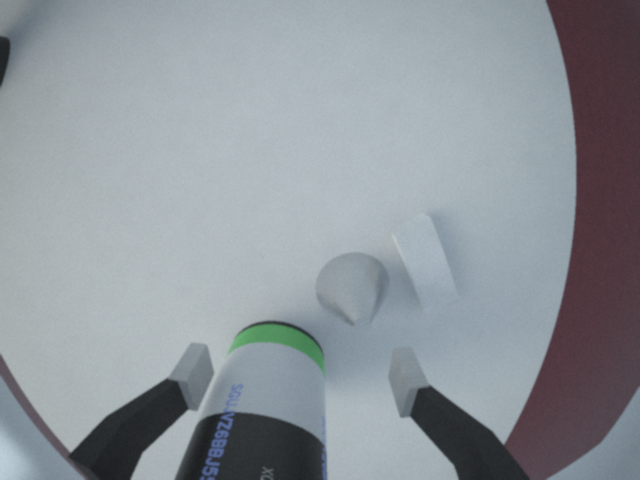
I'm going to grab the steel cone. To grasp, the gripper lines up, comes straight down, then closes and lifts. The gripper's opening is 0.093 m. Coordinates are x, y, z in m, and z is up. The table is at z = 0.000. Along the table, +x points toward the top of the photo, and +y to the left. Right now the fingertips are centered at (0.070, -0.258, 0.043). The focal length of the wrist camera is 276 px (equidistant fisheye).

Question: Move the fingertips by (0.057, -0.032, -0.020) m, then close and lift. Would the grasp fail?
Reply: Yes.
